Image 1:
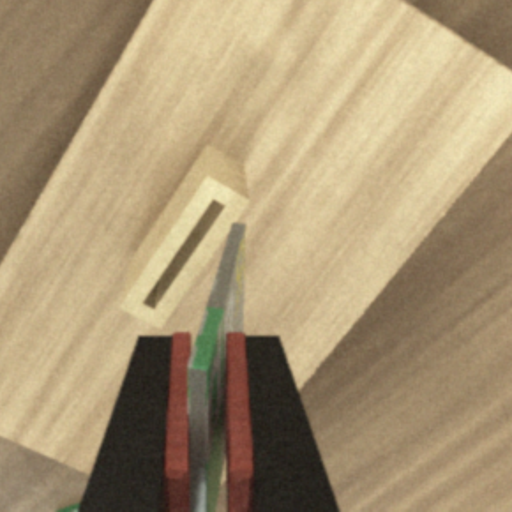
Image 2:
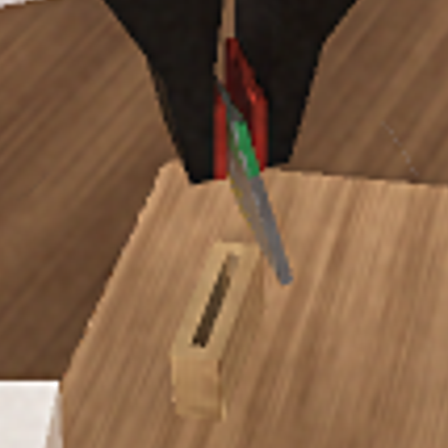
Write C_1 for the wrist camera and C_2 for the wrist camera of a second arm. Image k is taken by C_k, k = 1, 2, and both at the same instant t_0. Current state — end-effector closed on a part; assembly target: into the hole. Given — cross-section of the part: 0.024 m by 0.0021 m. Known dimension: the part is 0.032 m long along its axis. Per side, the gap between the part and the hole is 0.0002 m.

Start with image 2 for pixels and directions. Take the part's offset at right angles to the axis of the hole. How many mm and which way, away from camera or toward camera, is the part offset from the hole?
2 mm away from the camera.
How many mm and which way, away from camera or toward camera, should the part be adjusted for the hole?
2 mm toward the camera.
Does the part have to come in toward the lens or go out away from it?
in
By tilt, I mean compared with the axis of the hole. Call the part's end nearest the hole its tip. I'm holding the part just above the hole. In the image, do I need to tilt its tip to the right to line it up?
No
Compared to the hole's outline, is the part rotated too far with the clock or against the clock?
against
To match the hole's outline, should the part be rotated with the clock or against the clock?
with
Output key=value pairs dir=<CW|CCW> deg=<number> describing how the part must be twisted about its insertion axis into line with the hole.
dir=CW deg=31
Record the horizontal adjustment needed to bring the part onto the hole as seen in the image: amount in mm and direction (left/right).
9 mm left
